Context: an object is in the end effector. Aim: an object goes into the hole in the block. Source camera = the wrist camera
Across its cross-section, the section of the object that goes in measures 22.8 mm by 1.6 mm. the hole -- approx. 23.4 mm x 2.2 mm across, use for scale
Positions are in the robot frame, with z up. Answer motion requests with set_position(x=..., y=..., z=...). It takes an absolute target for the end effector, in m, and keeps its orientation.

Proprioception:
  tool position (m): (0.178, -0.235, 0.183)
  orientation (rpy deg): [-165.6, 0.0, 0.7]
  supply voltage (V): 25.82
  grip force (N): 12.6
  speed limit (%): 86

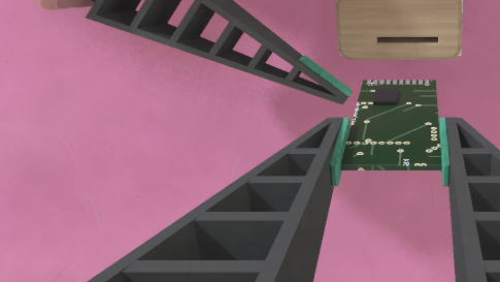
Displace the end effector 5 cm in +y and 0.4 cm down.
set_position(x=0.178, y=-0.185, z=0.179)
